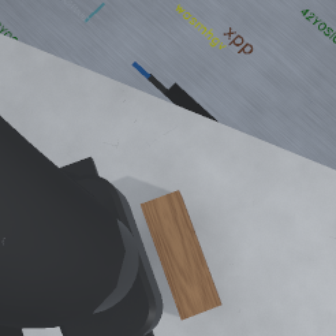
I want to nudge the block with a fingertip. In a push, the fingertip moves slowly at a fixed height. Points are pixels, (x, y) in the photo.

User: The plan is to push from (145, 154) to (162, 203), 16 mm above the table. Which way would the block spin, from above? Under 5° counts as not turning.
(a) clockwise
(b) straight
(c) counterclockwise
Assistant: b
